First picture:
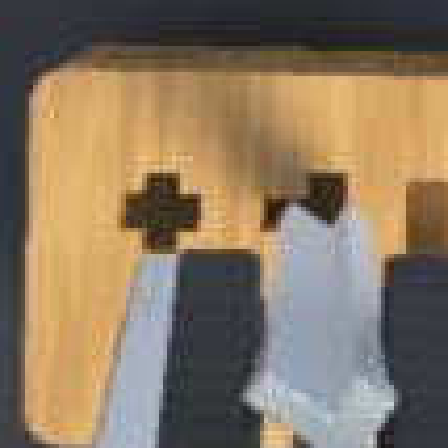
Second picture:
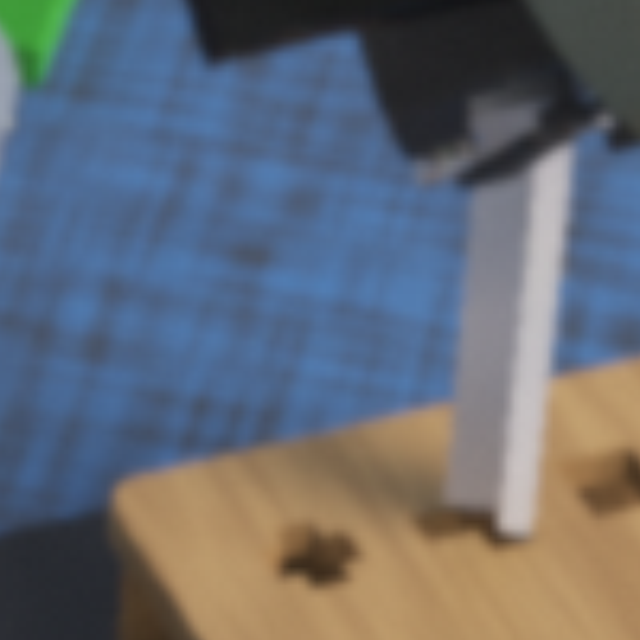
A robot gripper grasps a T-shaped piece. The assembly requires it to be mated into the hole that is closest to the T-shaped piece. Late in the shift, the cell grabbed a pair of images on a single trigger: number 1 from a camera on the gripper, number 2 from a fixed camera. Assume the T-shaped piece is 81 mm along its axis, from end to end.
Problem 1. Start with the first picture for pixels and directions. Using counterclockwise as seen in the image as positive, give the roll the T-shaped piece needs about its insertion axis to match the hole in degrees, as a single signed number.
31.3
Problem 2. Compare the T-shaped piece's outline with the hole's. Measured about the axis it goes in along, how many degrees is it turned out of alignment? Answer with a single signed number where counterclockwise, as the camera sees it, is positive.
-31.3 degrees
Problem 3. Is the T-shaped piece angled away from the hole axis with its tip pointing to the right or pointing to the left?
Right
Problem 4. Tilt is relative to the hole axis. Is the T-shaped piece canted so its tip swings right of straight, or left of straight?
Right
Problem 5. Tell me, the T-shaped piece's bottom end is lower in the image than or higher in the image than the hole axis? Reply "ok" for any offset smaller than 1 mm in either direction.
Lower
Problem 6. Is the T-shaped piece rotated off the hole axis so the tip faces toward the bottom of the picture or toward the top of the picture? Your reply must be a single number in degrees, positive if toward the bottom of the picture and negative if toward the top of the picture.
1.6
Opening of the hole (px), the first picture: (302, 215)
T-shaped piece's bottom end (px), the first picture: (317, 230)
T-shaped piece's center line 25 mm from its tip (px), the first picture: (315, 269)
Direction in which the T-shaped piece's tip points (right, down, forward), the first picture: [0.00, 0.01, 1.00]
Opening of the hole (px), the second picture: (464, 517)
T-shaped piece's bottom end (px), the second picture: (488, 504)
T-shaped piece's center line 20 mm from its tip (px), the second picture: (502, 368)
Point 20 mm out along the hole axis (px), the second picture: (484, 384)
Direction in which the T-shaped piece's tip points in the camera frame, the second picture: [0.04, 0.81, 0.59]
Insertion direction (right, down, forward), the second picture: [0.00, 0.80, 0.60]
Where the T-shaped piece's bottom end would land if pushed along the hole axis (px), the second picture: (486, 521)
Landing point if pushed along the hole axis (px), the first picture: (316, 226)
